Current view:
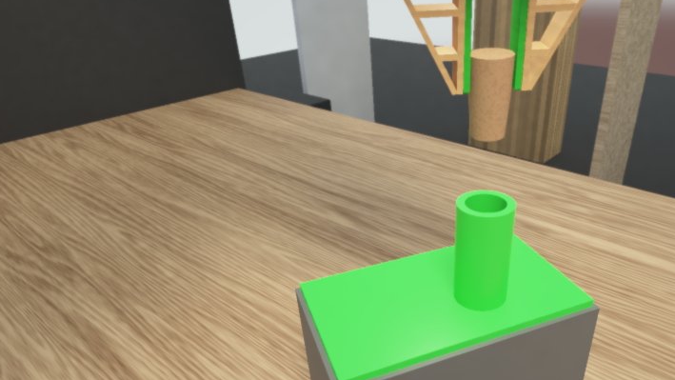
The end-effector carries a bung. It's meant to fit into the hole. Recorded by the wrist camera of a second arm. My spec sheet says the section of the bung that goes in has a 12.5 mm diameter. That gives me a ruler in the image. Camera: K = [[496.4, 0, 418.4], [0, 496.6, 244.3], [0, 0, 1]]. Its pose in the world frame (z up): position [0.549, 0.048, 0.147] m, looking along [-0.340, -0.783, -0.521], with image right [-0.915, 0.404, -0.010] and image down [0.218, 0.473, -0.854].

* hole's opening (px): [485, 203]
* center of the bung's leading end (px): [487, 134]
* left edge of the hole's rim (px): [464, 201]
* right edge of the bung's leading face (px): [504, 135]
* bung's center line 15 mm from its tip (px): [489, 86]
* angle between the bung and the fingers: 0 deg
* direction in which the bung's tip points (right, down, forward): [0.03, 0.83, 0.56]
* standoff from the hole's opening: 17.6 mm
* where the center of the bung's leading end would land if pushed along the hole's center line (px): [484, 186]
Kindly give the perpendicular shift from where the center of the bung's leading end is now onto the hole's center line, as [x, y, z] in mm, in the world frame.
[5.6, 10.8, 0.0]
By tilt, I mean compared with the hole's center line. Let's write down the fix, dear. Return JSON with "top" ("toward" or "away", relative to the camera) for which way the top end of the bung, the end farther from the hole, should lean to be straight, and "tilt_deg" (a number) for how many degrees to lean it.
{"top": "away", "tilt_deg": 3}
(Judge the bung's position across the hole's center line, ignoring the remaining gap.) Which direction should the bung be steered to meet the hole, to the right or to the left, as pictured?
It should be steered to the right.
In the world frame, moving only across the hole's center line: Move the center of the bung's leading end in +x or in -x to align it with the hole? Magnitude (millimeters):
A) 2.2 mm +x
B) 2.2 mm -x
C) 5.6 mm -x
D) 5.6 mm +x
D
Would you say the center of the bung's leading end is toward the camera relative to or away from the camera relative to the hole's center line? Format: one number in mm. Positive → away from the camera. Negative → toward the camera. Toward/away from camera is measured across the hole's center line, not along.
12.1
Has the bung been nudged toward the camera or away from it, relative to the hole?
Away from it
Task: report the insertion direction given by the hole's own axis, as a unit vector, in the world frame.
[0.00, 0.00, -1.00]
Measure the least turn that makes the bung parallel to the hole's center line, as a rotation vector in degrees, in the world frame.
[2, -2, 0]
